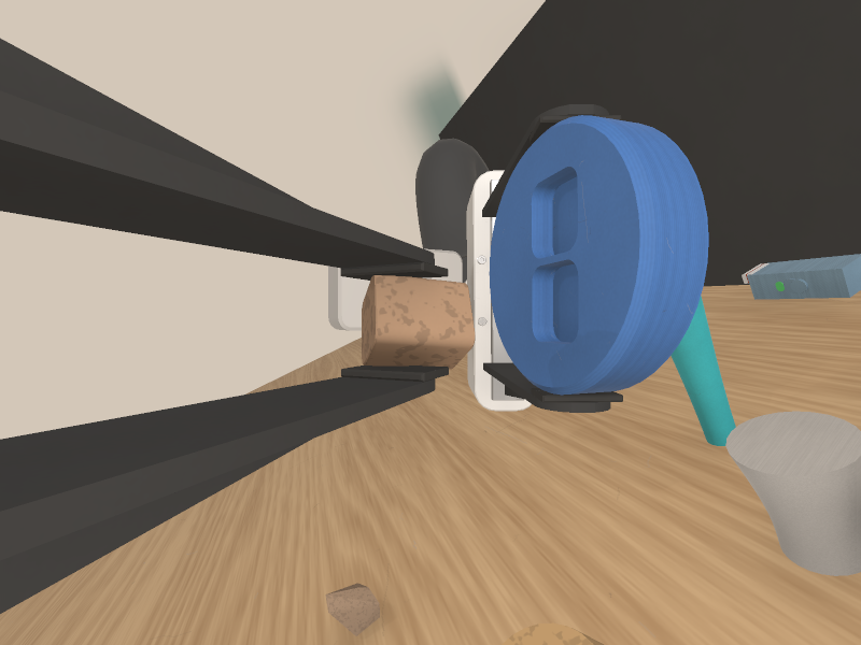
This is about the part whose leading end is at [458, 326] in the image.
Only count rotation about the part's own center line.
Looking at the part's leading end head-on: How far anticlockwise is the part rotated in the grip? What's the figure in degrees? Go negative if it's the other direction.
-28

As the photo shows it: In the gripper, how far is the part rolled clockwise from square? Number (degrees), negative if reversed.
-28

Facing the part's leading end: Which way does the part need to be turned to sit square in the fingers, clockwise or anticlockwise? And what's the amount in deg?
28 deg anticlockwise

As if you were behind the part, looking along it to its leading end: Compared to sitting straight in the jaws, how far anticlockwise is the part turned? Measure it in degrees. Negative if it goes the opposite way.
28
